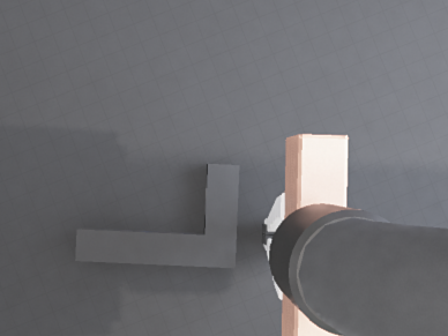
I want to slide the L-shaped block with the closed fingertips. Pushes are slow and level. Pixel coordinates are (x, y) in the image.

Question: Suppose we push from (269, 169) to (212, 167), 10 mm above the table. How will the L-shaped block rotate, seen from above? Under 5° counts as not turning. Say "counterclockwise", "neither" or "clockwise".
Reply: counterclockwise

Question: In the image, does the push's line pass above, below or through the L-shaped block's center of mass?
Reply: Above it

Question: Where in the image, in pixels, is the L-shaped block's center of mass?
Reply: (176, 232)
